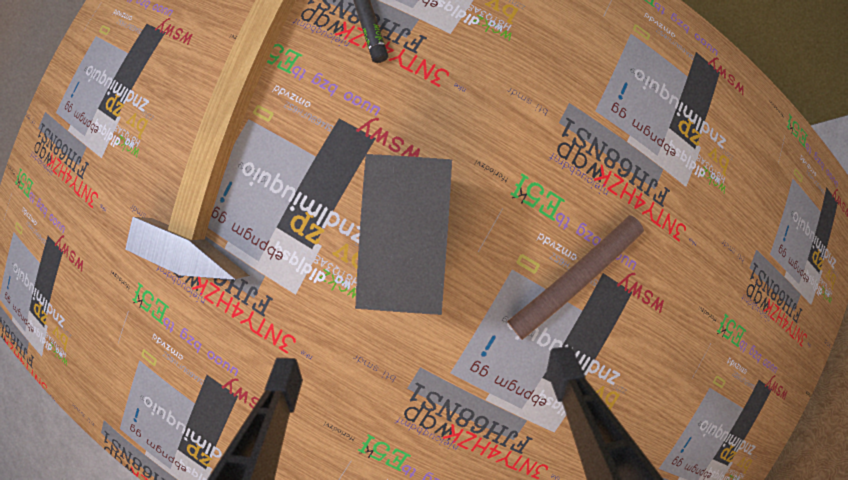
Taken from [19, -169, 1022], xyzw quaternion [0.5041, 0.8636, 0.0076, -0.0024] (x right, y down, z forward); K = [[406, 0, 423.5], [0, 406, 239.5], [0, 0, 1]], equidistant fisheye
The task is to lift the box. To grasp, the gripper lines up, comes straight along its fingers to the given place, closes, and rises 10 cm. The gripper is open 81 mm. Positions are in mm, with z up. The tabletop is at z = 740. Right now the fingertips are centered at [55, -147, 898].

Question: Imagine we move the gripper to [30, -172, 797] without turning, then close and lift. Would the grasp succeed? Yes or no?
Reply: Yes

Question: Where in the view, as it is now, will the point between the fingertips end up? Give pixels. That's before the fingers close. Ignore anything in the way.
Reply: [404, 250]

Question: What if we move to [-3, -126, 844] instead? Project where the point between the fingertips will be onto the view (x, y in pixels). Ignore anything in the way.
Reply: [526, 240]

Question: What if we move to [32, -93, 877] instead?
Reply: [572, 361]
